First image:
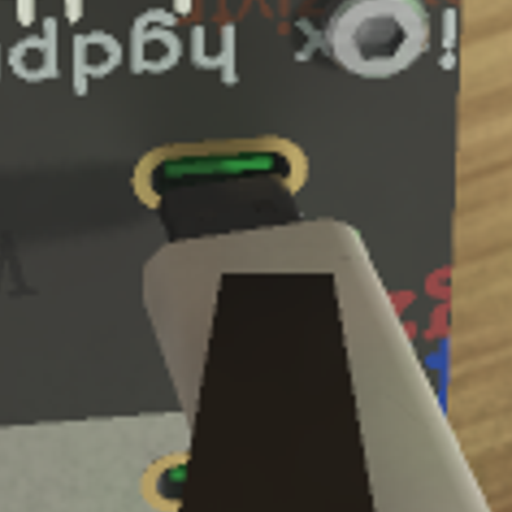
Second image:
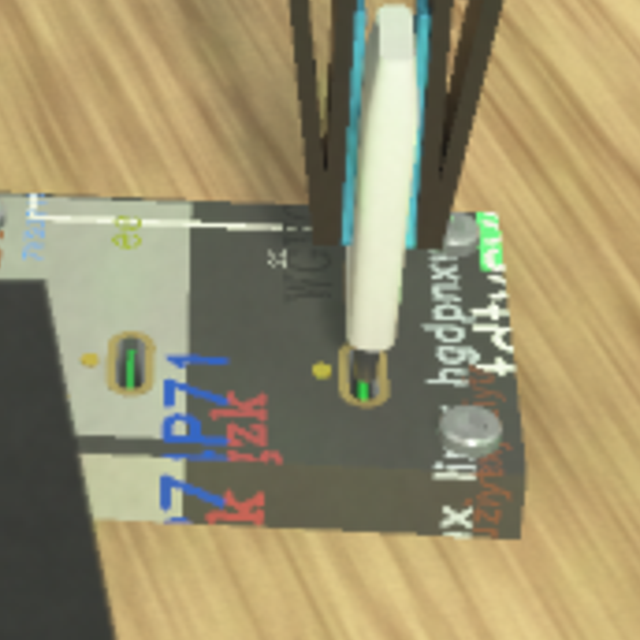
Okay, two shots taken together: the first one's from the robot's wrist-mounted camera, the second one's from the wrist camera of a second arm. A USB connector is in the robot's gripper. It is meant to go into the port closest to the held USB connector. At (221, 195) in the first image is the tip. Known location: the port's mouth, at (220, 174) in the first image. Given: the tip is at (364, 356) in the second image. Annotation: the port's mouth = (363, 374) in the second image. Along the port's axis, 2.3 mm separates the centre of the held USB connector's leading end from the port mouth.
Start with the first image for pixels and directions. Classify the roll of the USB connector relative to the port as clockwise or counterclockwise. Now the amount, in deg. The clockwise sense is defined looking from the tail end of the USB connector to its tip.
0°
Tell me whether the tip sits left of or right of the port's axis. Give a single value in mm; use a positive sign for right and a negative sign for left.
-0.2
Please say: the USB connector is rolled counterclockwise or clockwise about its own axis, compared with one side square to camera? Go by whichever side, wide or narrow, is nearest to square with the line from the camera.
Clockwise
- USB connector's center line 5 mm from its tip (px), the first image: (241, 243)
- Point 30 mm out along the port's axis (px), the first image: (286, 498)
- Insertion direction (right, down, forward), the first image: [-0.12, -0.46, 0.88]
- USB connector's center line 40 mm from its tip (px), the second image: (392, 65)
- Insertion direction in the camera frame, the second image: [0.01, 0.86, 0.51]
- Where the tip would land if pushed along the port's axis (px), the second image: (363, 373)
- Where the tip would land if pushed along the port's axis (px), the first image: (217, 174)
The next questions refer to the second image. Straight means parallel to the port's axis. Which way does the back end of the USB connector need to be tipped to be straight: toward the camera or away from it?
The back end needs to be tipped away from the camera.
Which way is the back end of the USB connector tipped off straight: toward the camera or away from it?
The back end is tipped toward the camera.
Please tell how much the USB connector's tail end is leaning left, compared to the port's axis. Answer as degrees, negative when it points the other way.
-1
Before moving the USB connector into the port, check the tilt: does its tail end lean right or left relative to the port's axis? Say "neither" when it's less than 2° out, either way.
neither
